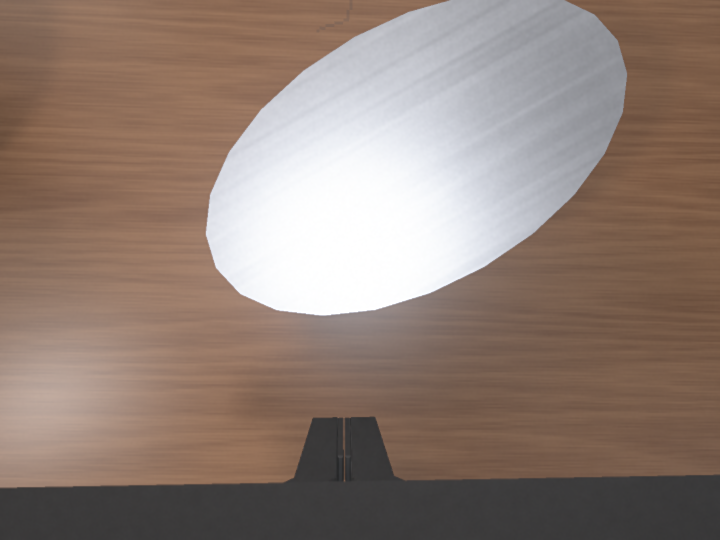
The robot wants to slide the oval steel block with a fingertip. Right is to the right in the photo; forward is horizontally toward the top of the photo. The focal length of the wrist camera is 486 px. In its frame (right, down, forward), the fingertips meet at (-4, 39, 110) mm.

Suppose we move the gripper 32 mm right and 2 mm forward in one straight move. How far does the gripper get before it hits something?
All the way

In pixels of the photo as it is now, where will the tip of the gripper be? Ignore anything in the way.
(486, 434)
